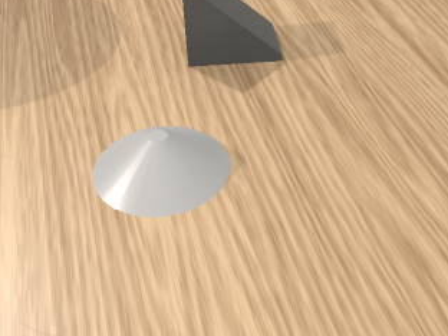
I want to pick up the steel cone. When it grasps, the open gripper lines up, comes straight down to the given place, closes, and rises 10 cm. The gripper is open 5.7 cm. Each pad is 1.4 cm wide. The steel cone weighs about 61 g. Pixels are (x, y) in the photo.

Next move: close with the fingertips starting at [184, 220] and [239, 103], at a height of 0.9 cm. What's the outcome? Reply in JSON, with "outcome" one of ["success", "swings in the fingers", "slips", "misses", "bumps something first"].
{"outcome": "misses"}
